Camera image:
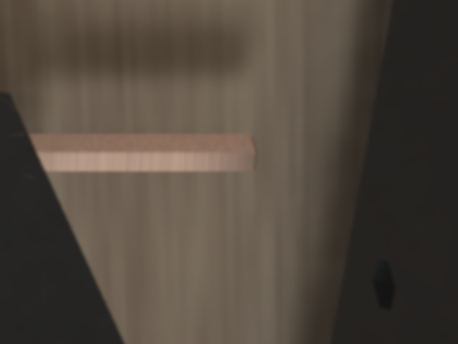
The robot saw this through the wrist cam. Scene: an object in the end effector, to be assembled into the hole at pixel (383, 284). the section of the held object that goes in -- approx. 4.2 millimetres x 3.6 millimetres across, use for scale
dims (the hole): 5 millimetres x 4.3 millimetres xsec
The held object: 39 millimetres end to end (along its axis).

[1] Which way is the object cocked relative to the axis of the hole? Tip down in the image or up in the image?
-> Up

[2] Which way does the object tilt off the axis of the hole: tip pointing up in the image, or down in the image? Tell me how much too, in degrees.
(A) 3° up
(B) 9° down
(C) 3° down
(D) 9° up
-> A

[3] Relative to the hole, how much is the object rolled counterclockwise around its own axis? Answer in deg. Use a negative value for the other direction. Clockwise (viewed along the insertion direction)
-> 1

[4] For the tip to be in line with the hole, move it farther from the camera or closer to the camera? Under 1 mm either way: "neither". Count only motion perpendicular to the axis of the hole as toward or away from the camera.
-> Closer

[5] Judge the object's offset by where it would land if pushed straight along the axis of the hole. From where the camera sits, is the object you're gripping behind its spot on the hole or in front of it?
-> Behind

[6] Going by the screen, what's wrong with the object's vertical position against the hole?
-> It's high

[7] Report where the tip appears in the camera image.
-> (251, 152)

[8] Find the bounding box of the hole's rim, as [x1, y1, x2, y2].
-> [372, 258, 394, 310]

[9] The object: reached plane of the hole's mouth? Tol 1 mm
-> No

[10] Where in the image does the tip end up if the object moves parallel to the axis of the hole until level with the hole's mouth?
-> (348, 157)
